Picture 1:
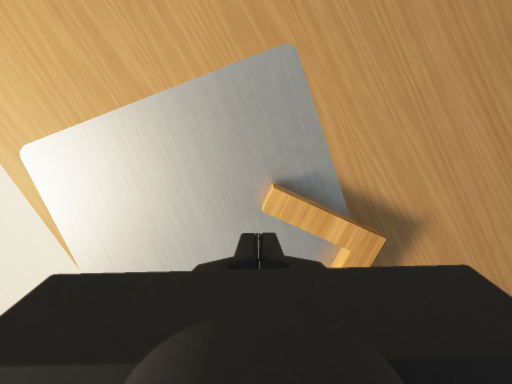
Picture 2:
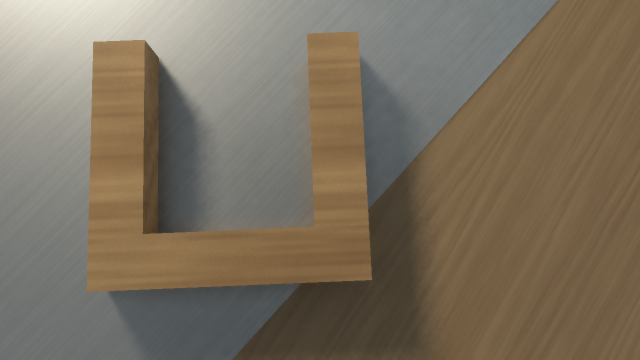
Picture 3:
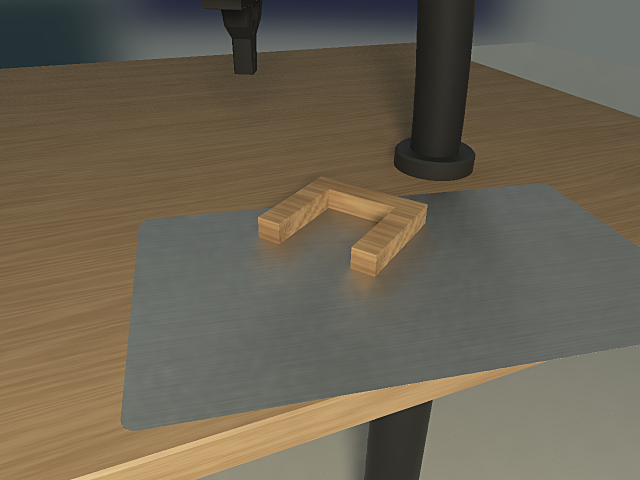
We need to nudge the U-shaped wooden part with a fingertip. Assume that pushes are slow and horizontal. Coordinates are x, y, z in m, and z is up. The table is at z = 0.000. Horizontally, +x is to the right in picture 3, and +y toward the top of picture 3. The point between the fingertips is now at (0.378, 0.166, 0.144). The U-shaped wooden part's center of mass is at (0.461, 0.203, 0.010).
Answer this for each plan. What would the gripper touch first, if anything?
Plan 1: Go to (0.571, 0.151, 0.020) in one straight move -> Nothing
